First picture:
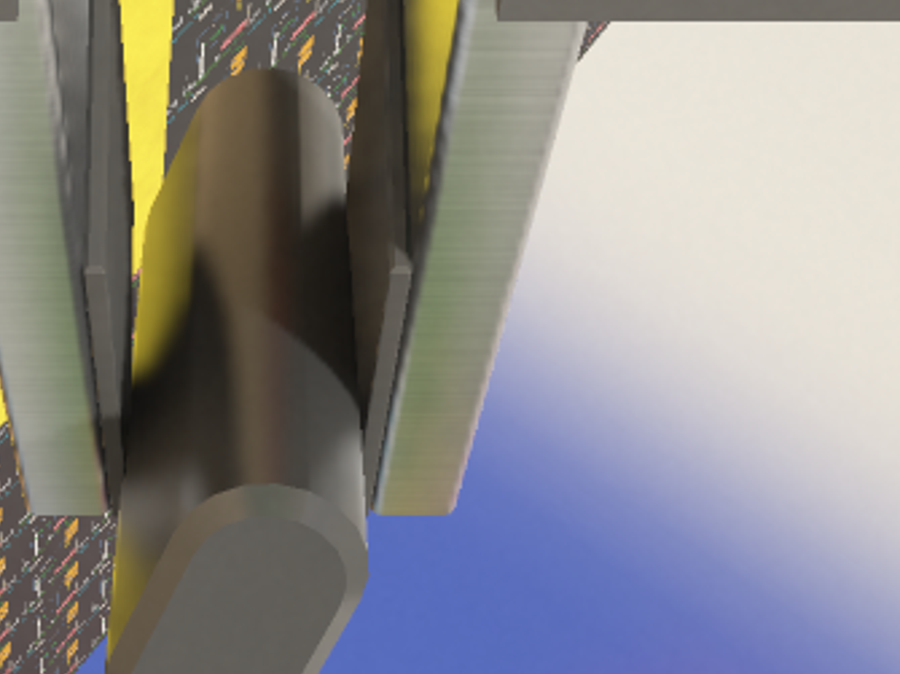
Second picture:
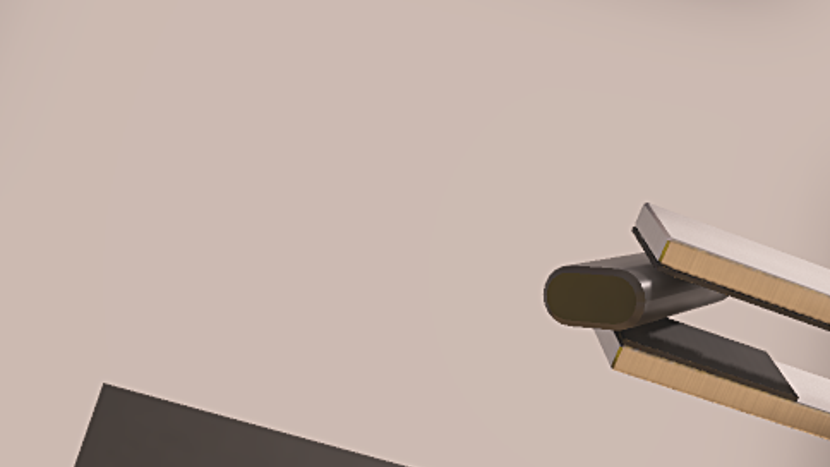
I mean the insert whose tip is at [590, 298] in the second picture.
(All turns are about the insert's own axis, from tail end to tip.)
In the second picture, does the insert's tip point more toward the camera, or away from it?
Toward
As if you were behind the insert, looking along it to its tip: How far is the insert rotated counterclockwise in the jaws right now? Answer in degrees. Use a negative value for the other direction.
-23
